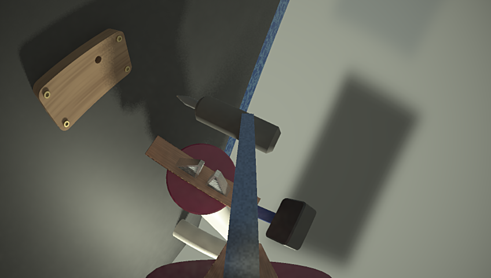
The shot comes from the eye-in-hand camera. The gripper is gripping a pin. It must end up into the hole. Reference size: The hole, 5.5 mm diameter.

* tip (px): (176, 95)
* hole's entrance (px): (98, 59)
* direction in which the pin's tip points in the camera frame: [-0.89, -0.43, 0.16]
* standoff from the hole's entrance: 74 mm
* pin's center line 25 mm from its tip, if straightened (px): (220, 115)
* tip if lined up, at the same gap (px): (178, 95)
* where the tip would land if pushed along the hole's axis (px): (96, 60)
